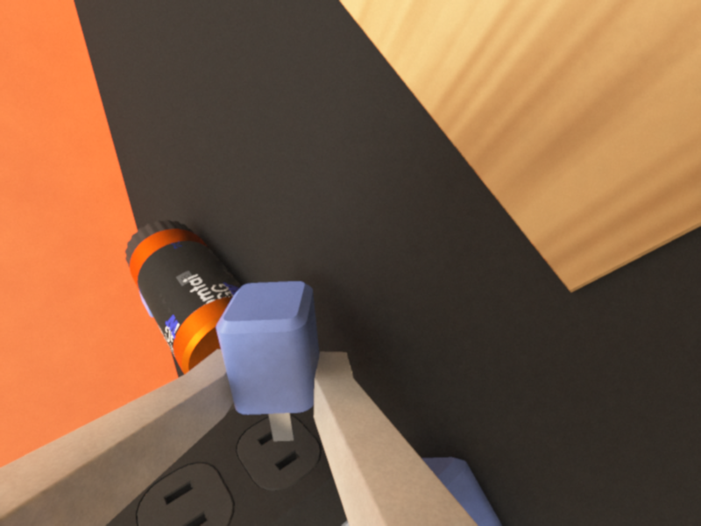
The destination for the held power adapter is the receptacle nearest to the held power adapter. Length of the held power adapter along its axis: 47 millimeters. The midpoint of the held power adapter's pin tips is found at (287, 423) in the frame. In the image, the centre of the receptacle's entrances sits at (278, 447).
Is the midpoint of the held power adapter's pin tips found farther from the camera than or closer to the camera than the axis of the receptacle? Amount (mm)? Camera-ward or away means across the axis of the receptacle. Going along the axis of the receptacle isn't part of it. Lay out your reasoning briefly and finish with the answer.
Leading end at (287, 423), receptacle at (278, 447)
Gap along the axis ≈ 11.8 mm
Pushed straight in, it lands at (291, 449)
Its miss has a component of 5.0 px closer to the camera
Scale that way ≈ 2.39 px/mm
Offset = 5.0 / 2.39 = 2.1 mm
Final answer: 2.1 mm closer
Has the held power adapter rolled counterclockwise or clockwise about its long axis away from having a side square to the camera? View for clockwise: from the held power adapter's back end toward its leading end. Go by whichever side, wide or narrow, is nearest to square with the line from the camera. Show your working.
Across its leading end, its midline runs from (277, 424) to (296, 423)
Square to the camera, that would run from (277, 426) to (296, 421)
So it's rolled about 16° clockwise
Final answer: clockwise
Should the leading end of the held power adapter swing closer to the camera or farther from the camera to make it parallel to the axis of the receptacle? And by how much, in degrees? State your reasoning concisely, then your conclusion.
If it were straight, the held power adapter would be seen about 44° from end-on
It's seen about 44° from end-on
Its back end leans 44 - 44 = 0°
Final answer: 0°
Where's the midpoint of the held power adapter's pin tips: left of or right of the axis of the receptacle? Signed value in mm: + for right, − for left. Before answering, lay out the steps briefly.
Leading end at (287, 423), receptacle at (278, 447)
Gap along the axis ≈ 11.8 mm
Pushed straight in, it lands at (291, 449)
Its miss has a component of 12.8 px right
Scale that way ≈ 3.03 px/mm
Offset = 12.8 / 3.03 = 4.2 mm
Final answer: 4.2
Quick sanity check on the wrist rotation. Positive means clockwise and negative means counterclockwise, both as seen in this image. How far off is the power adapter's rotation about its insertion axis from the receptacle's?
40°
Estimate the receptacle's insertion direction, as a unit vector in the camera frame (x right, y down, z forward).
[0.05, 0.91, 0.42]
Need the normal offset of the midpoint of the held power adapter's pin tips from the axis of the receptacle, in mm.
4.7
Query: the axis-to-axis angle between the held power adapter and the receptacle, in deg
0
